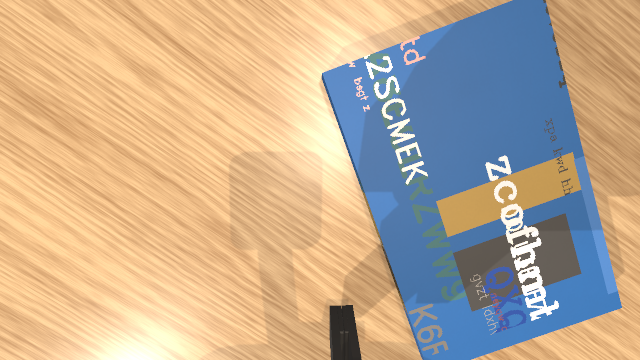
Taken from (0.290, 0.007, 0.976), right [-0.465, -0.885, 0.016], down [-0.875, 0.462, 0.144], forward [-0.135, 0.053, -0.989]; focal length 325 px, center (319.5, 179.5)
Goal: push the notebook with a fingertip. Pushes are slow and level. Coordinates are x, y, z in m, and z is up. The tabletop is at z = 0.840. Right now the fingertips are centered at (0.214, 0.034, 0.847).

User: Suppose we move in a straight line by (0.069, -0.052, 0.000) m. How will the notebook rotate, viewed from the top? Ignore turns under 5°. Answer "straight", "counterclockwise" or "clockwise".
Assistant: clockwise
